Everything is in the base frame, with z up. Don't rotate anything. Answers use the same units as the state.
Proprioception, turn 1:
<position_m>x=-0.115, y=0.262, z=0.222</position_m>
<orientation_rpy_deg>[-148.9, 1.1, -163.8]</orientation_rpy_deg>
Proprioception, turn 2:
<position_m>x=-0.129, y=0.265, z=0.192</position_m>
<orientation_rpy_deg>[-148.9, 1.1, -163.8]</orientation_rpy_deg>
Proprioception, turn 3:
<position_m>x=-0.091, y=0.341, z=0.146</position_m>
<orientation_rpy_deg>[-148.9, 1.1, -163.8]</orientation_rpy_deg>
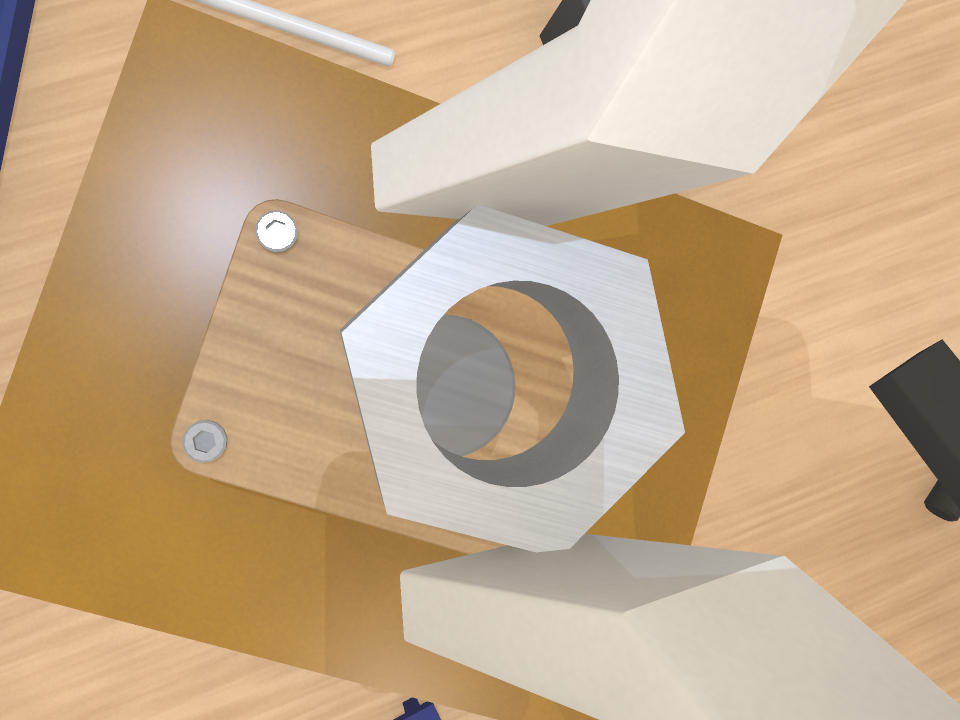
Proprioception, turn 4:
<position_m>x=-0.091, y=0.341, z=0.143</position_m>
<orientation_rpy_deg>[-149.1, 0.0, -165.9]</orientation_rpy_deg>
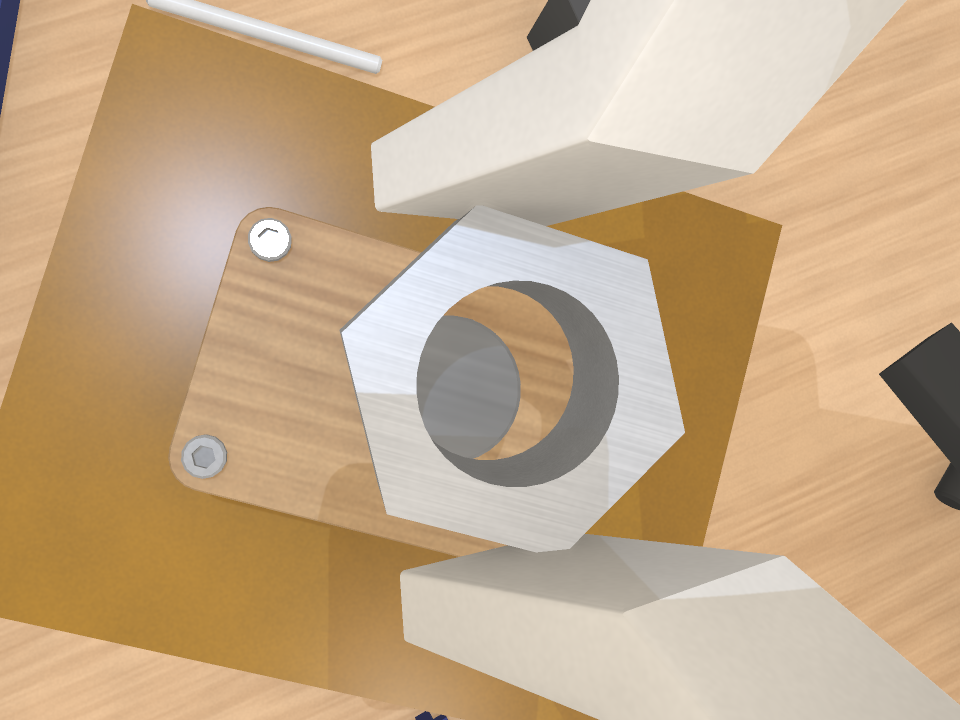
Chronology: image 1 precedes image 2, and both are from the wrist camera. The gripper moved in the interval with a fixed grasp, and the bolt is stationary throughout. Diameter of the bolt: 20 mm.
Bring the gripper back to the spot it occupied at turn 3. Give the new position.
x=-0.091, y=0.341, z=0.146
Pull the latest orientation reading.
[-149.1, 0.0, -165.9]
